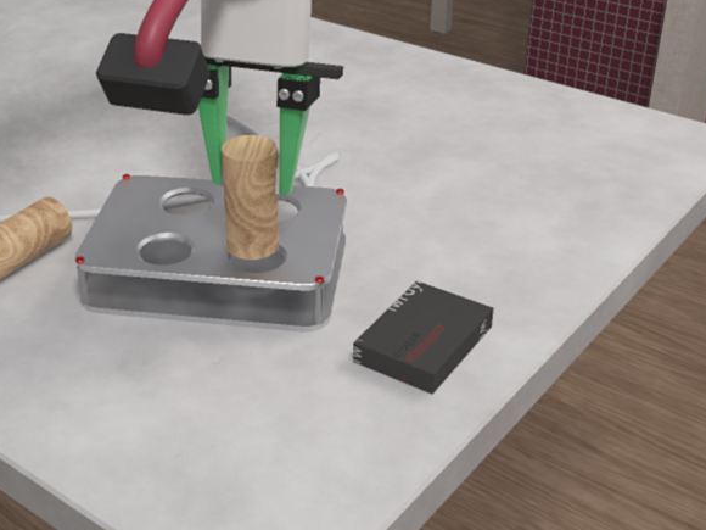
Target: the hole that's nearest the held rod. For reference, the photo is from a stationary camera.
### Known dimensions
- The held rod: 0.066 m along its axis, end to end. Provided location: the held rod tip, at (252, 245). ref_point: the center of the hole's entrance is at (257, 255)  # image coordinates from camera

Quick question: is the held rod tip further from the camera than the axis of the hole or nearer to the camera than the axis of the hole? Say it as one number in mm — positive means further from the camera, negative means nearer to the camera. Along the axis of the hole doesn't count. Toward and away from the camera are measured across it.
1.1

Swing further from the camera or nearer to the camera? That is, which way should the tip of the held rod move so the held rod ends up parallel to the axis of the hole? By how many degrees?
0 degrees

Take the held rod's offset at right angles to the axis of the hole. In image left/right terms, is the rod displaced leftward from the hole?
Yes

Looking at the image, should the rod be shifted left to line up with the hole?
No

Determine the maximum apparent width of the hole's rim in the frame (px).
53 px

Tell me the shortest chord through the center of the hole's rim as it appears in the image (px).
29 px

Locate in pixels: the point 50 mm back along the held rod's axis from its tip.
(250, 172)

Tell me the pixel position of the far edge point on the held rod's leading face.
(252, 231)

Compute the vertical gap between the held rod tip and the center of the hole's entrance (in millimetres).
7.2 mm

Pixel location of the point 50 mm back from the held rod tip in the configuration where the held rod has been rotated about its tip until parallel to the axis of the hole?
(250, 172)

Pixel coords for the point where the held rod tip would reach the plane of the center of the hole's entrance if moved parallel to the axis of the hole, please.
(252, 255)
